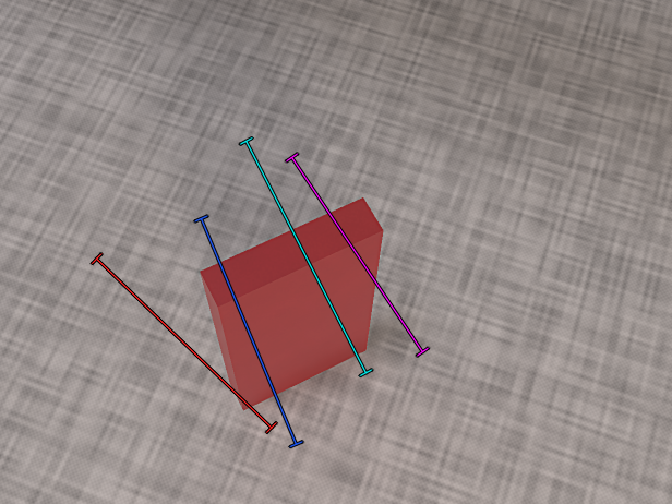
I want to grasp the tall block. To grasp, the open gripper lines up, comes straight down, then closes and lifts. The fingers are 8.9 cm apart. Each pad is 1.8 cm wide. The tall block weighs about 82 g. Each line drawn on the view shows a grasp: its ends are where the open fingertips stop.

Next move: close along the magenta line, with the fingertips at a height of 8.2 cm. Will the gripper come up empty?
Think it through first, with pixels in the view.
Open fingertips: (291, 157) and (422, 351)
Way in: clear.
The fingers overlap it by 3.3 cm from their tips.
Width at the pads: 1.5 cm
Once gripped, the pads press on it head-on.
Weight: about 82 g
Center of mass: (296, 317), 2.5 cm horizontally from the middle of where it's gripped
The pads can hold that.
Answer: No.
